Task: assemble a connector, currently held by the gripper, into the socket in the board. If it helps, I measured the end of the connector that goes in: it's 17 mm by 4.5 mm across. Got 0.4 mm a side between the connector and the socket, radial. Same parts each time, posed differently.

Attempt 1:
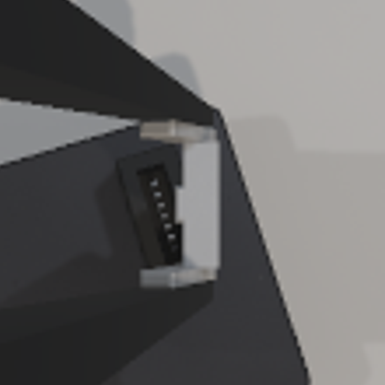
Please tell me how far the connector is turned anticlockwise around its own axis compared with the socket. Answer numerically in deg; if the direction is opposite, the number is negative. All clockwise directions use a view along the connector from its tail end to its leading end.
-17.4
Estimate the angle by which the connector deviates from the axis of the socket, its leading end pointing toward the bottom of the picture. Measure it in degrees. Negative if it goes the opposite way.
-9.4
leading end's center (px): x=197, y=204
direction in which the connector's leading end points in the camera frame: [-0.13, 0.00, 0.99]

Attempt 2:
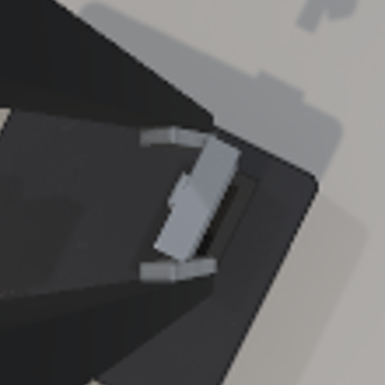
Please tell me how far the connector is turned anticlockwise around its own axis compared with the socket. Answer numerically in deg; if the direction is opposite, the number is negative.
0.0
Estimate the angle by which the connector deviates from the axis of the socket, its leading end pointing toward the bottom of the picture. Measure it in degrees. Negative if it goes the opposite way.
0.0
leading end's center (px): x=201, y=208
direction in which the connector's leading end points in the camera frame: [-0.06, 0.09, 0.99]

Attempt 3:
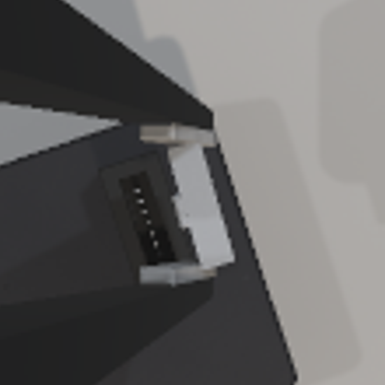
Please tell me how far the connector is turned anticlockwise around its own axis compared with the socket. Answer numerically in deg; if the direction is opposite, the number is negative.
-2.1
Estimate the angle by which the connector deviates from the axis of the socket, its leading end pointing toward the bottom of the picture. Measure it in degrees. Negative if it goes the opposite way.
0.0
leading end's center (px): x=197, y=205
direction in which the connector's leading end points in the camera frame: [-0.13, 0.00, 0.99]

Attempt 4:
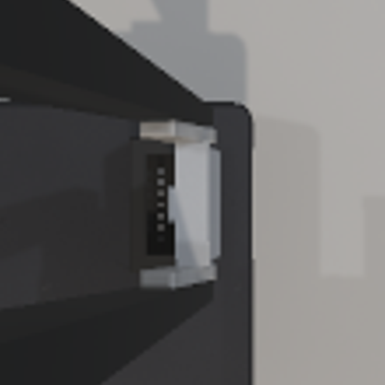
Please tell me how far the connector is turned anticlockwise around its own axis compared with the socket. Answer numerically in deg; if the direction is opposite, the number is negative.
0.8
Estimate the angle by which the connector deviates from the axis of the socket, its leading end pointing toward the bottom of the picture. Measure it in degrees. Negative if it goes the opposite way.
-0.3
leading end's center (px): x=207, y=203
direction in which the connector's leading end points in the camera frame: [0.04, -0.01, 1.00]

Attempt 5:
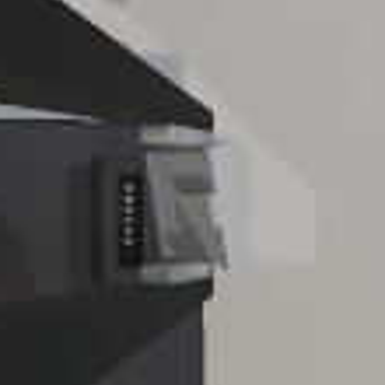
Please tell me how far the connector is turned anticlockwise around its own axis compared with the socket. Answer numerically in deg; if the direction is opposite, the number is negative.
12.8
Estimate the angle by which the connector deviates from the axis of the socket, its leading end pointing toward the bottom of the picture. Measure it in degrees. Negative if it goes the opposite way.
-1.0
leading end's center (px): x=163, y=202
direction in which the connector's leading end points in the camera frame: [-0.69, -0.03, 0.72]
